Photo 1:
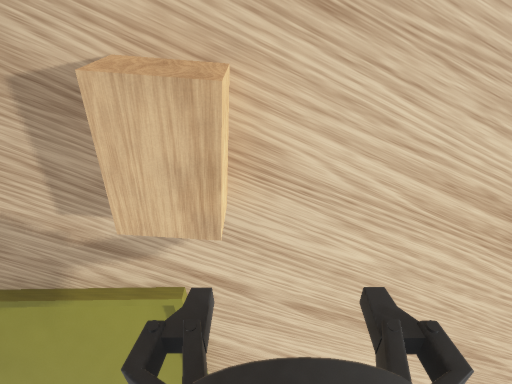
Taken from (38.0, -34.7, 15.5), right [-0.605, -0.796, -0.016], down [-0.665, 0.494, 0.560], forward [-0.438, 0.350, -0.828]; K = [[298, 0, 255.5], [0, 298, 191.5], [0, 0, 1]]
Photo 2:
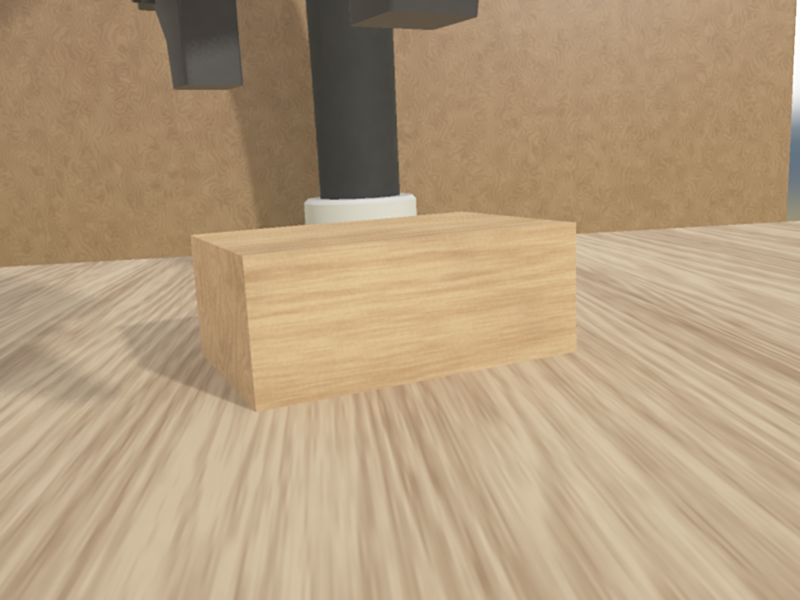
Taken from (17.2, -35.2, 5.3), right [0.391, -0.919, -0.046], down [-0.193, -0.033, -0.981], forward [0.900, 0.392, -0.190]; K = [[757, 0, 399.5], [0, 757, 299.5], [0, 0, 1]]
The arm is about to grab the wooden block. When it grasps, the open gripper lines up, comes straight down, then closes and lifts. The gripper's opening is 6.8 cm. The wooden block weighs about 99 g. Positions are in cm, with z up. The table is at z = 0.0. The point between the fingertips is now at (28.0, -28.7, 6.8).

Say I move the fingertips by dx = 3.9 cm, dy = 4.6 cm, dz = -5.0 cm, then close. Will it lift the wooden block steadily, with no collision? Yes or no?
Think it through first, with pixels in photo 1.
Open fingertips: (123, 219) and (236, 218)
Their height above the table: 1.8 cm
Way in: clear.
The fingers overlap it by 1.6 cm from their tips.
Width at the pads: 5.6 cm
Once gripped, the pads press on it head-on.
Weight: about 99 g
Center of mass: (170, 154), 4.2 cm horizontally from the middle of where it's gripped
The pads can hold that.
Answer: Yes

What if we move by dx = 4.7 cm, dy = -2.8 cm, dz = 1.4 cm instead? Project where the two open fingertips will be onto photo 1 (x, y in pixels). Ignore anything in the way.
(174, 225) and (388, 223)
